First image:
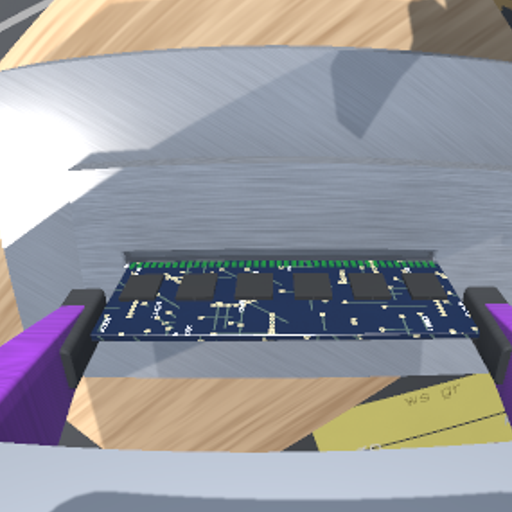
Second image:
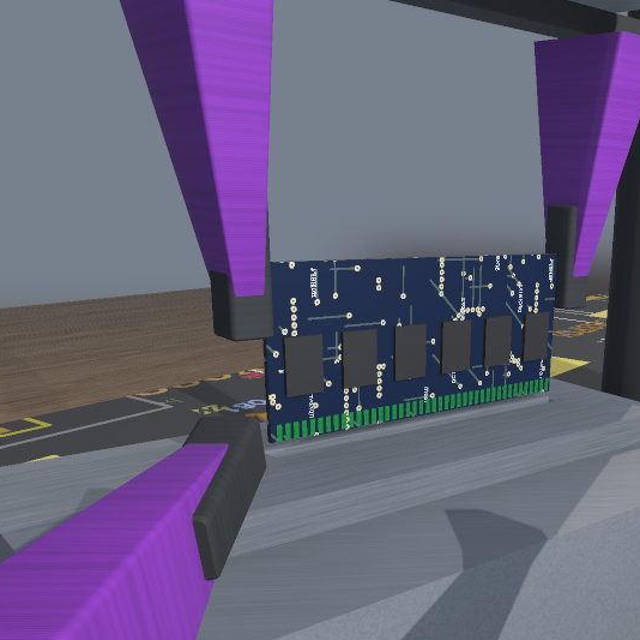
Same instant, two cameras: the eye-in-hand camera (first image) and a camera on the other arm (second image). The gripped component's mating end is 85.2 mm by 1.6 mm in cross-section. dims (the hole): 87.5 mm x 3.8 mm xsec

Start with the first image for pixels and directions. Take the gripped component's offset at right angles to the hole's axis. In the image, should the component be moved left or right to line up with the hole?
Left
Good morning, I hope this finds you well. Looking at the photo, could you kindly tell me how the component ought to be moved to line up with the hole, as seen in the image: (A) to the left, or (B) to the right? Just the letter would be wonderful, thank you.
A
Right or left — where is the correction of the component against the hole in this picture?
Left
